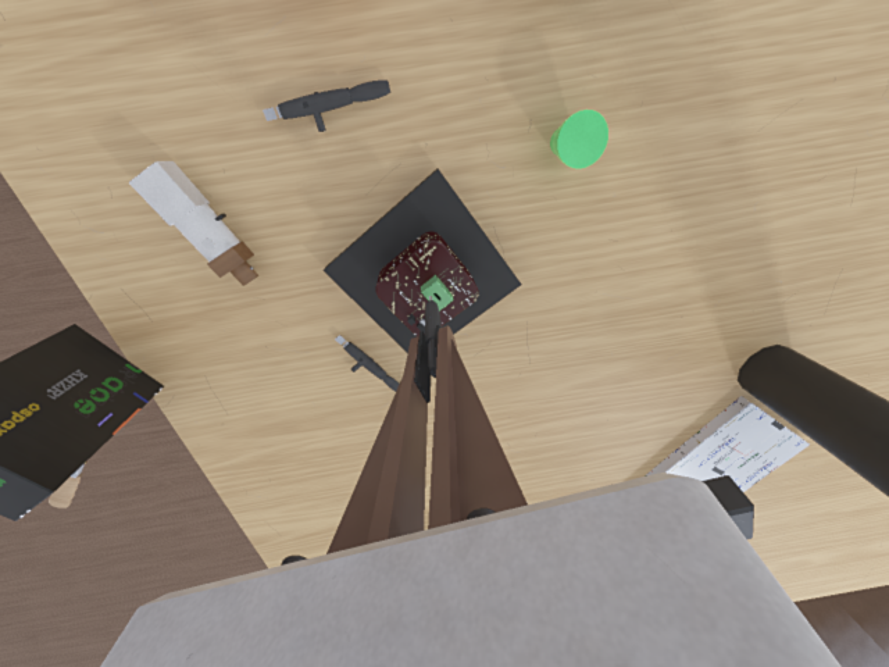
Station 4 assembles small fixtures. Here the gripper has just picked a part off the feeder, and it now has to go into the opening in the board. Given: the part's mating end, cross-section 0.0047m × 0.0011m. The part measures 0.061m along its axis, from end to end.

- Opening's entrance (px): [437, 296]
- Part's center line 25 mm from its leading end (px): [432, 323]
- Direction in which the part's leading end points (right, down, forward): [-0.05, -0.48, 0.88]
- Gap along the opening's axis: 0.002 m
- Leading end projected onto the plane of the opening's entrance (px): [431, 297]
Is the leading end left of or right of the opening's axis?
Left
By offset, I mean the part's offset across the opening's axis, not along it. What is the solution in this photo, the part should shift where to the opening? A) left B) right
B
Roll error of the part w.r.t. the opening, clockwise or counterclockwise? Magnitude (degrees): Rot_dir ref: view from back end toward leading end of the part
Unclear from this view: probably between 37° clockwise and 1° counterclockwise. A closer look or another angle would help.
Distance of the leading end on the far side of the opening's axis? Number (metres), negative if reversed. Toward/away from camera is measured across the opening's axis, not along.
0.000
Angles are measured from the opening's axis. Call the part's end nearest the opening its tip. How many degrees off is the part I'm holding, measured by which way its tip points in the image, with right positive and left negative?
3°
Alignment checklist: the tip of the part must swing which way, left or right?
left
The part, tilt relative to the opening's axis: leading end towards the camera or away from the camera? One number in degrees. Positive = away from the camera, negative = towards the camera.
-1
